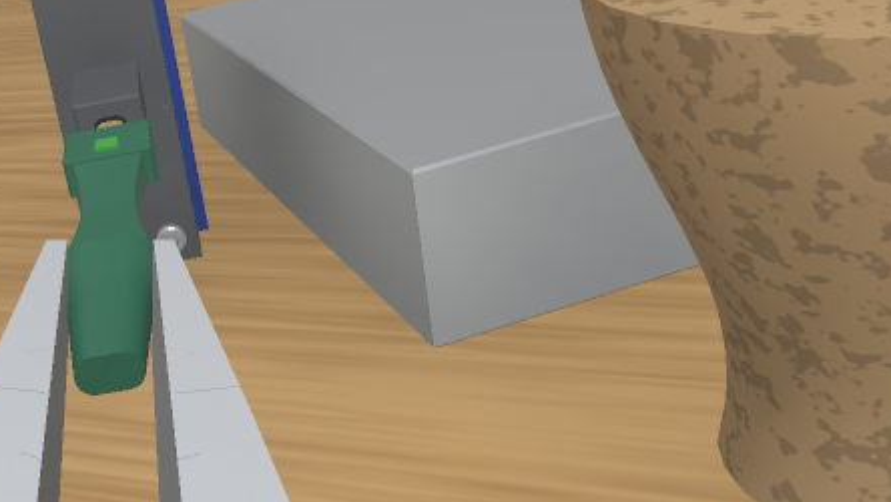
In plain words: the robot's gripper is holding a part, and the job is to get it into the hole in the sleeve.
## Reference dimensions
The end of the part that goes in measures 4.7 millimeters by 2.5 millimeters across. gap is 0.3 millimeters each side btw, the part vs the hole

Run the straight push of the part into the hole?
Yes. It's lined up and straight, so slide it straight in.
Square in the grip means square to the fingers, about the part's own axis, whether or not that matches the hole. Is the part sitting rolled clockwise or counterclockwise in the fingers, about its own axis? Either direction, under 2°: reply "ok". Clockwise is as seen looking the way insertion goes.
Counterclockwise
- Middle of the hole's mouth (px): (110, 126)
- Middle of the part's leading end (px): (110, 127)
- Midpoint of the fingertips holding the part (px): (110, 291)
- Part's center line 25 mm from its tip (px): (110, 182)
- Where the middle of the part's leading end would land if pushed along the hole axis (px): (110, 127)
